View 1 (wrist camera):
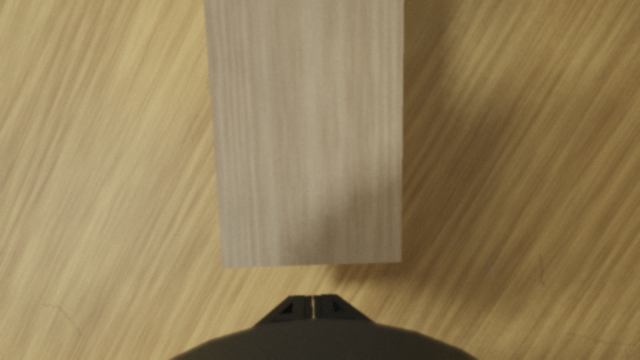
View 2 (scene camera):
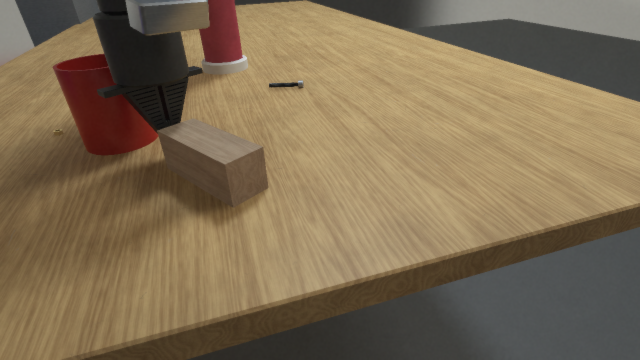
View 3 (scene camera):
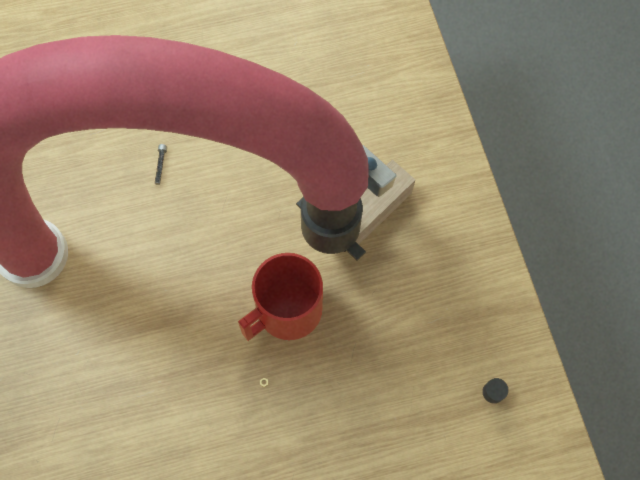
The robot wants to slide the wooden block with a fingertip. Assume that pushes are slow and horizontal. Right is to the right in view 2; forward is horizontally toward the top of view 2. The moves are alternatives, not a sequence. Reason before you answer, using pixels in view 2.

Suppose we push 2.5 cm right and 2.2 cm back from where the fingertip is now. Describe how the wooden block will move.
Center of mass: (211, 158)
Path: (169, 136) to (185, 144)
The line of the push goes through the center of mass.
That leaves almost no lever to turn it.
Answer: It slides along with almost no turn.

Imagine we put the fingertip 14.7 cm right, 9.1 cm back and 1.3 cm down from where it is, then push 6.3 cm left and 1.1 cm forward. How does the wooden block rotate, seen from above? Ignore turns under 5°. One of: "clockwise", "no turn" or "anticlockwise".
Center of mass: (211, 158)
Path: (299, 186) to (231, 182)
Looking along the push, its line passes 2.2 cm left of the center of mass.
Pushing on the left turns it clockwise.
Answer: clockwise

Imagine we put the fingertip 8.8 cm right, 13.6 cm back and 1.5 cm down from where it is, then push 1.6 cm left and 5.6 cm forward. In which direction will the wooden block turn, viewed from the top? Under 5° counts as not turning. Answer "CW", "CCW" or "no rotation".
Center of mass: (211, 158)
Path: (223, 221) to (219, 184)
Looking along the push, its line passes 0.4 cm right of the center of mass.
The fingertip meets that side 57° from head-on, so it slides along it, and the force ends up right of the center of mass.
That turns it counterclockwise.
Answer: CCW

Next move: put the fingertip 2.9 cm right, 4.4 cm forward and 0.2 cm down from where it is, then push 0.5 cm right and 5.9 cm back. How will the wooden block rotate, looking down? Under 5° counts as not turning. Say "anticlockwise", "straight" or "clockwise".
Center of mass: (211, 158)
Path: (206, 122) to (195, 143)
Looking along the push, its line passes 2.4 cm right of the center of mass.
Pushing on the right turns it counterclockwise.
Answer: anticlockwise

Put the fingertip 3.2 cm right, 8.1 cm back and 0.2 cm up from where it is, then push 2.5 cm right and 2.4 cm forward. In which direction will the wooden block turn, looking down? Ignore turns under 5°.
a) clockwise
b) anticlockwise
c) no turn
Center of mass: (211, 158)
Path: (171, 170) to (206, 157)
The line of the push goes through the center of mass.
That leaves almost no lever to turn it.
Answer: c

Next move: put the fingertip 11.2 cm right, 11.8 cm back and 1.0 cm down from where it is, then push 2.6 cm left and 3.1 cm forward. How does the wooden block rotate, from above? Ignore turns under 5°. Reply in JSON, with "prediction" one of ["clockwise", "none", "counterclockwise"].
Center of mass: (211, 158)
Path: (255, 201) to (232, 183)
Looking along the push, its line passes 0.1 cm left of the center of mass.
That leaves almost no lever to turn it.
Answer: {"prediction": "none"}

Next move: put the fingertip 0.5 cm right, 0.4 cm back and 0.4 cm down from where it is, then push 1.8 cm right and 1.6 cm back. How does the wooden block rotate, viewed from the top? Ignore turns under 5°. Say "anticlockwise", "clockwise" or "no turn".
Center of mass: (211, 158)
Path: (173, 141) to (184, 147)
The line of the push goes through the center of mass.
That leaves almost no lever to turn it.
Answer: no turn
